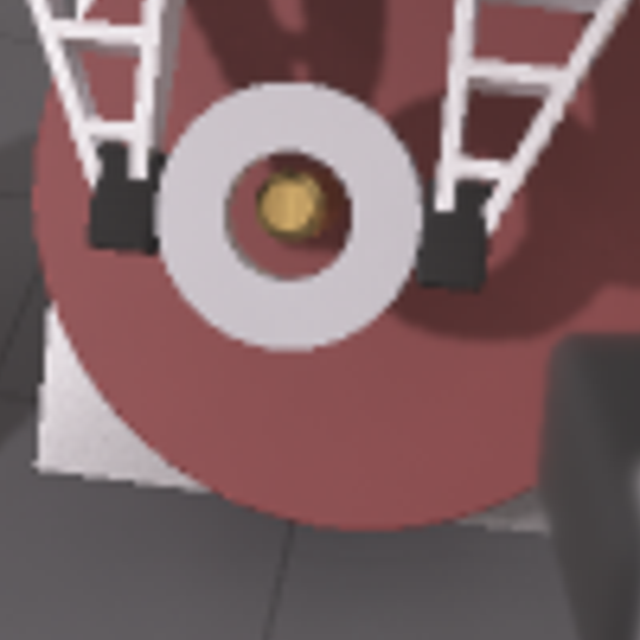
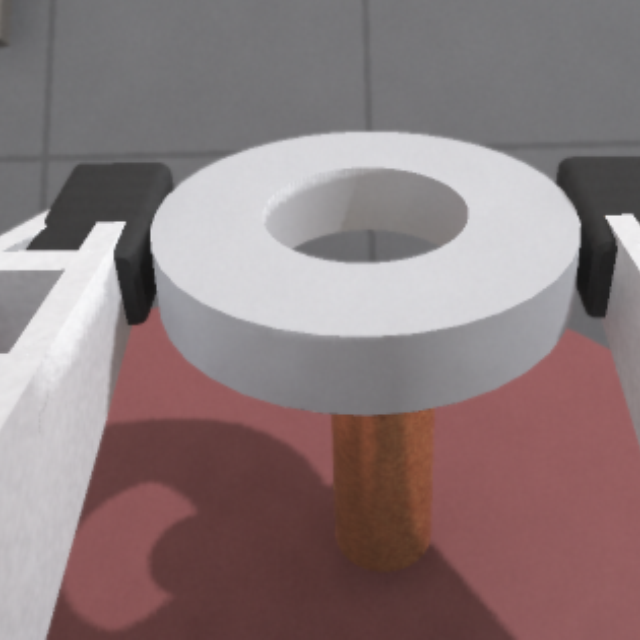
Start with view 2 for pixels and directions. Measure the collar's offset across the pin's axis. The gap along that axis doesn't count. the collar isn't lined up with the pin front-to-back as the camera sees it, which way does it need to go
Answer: forward, toward the camera
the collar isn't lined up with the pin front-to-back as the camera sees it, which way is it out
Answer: back, away from the camera
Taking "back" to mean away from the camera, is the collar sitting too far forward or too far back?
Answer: too far back
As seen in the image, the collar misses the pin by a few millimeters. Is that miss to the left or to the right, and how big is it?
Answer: To the left, 1.4 mm
